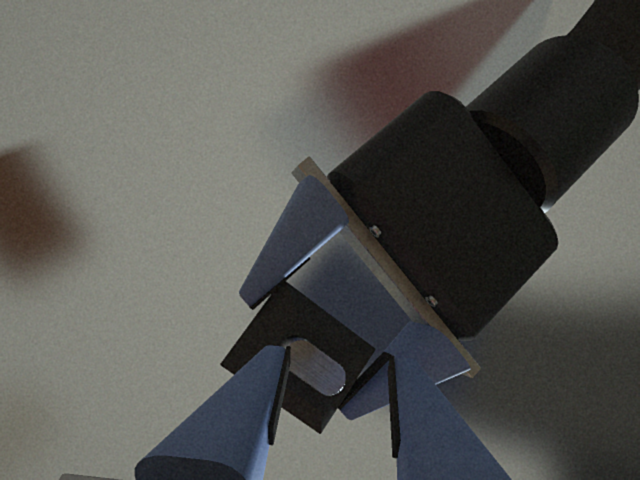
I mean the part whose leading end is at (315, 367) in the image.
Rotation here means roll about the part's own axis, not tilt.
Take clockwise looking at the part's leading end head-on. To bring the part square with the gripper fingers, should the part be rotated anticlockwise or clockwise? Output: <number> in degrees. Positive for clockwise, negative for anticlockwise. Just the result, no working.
12

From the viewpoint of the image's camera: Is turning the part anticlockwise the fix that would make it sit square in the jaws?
no

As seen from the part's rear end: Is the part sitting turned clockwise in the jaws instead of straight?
yes

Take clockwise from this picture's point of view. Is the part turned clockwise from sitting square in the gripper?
no
